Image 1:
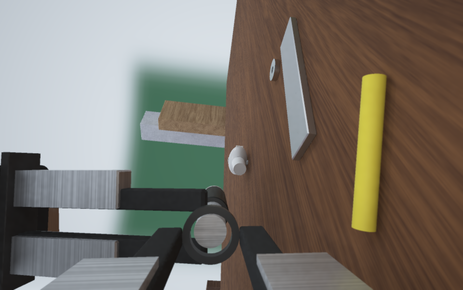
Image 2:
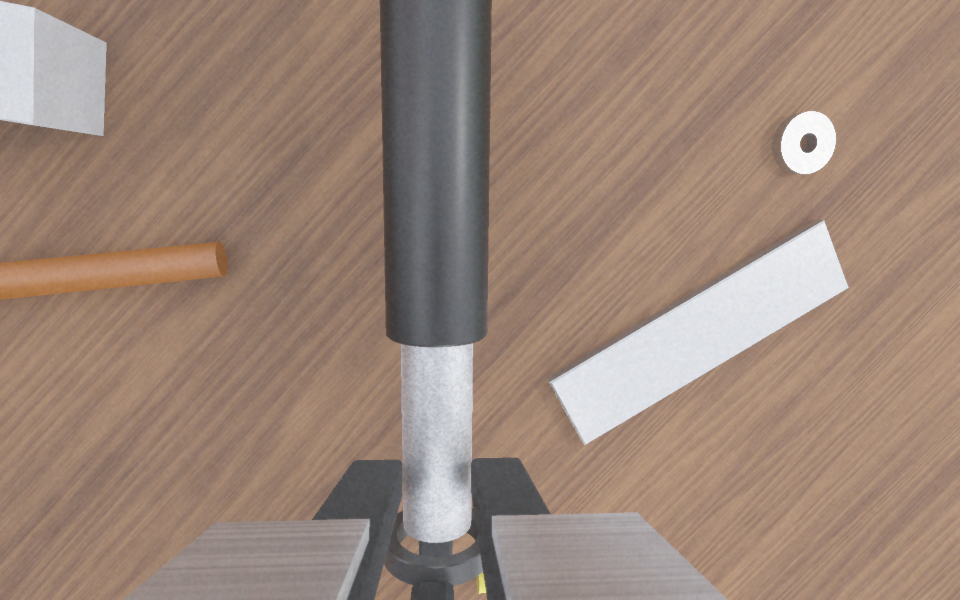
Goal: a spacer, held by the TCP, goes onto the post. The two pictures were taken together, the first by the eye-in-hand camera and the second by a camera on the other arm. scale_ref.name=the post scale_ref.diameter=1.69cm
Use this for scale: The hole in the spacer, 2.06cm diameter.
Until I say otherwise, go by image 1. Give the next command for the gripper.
It's lined up and straight, so push it straight on.
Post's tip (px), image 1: (210, 231)
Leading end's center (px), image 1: (211, 232)
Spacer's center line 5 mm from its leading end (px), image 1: (211, 235)
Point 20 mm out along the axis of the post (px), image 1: (209, 242)
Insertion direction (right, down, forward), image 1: [-0.05, 0.07, 1.00]
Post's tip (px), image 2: (437, 522)
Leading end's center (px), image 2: (438, 530)
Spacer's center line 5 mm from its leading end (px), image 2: (438, 548)
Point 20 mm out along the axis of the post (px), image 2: (437, 593)
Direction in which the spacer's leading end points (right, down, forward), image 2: [0.01, -0.98, -0.18]
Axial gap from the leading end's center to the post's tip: 2.7 mm
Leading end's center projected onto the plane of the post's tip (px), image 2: (438, 521)
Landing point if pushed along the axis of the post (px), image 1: (211, 231)
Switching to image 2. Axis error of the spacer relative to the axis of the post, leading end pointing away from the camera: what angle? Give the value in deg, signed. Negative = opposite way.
0
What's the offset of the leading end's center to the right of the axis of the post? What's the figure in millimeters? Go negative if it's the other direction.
0.2
